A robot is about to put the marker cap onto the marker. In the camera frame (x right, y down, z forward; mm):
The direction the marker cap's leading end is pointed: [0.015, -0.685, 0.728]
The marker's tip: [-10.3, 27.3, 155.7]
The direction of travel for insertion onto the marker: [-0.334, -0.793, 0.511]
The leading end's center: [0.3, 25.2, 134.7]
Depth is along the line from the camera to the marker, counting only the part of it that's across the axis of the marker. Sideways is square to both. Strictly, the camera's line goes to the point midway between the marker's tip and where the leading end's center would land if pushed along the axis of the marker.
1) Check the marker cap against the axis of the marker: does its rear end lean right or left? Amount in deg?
18 degrees left
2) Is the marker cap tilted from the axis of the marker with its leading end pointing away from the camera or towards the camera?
away
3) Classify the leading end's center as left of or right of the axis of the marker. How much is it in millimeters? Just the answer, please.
9 mm right
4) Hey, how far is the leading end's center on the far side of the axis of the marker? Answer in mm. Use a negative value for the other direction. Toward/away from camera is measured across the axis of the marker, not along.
-18
